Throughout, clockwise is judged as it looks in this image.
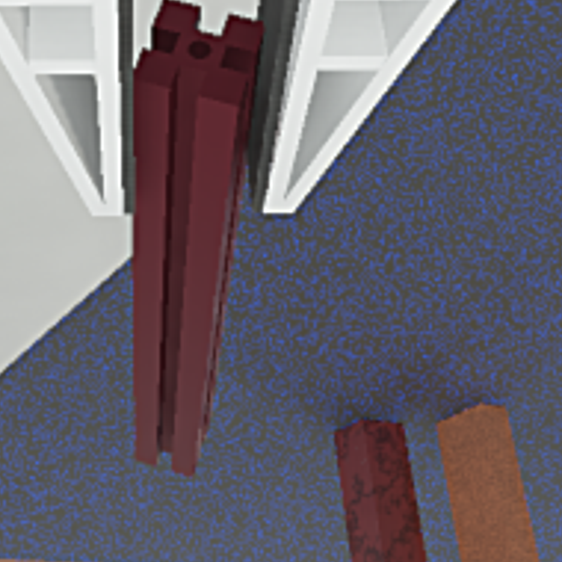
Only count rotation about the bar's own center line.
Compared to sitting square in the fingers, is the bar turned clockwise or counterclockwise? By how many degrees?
Clockwise, 19°
